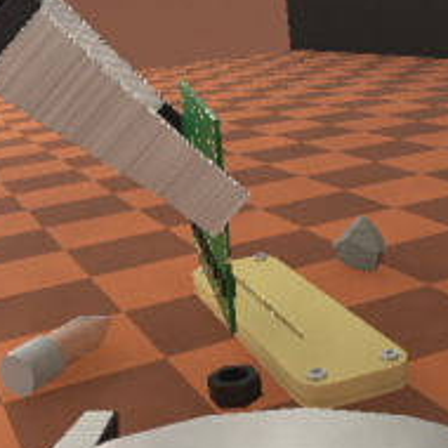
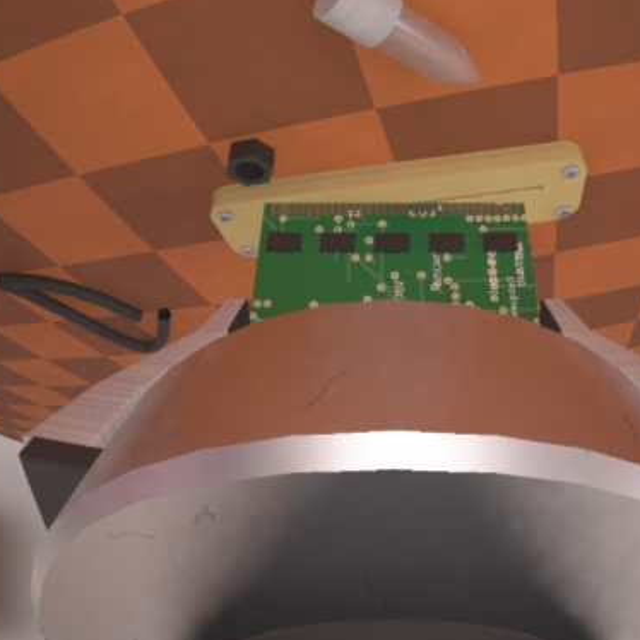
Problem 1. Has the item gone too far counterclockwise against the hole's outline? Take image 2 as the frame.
No

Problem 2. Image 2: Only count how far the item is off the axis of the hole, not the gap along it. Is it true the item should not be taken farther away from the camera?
No

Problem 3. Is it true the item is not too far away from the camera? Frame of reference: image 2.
Yes

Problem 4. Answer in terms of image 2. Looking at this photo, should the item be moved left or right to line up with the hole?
It should be moved right.

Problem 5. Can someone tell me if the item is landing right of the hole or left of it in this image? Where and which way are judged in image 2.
It's landing left of it.

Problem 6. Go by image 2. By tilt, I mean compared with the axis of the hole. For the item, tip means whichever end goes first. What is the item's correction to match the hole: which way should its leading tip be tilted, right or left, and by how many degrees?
Left, 4 degrees

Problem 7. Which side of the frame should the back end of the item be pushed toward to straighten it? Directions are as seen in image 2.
Right
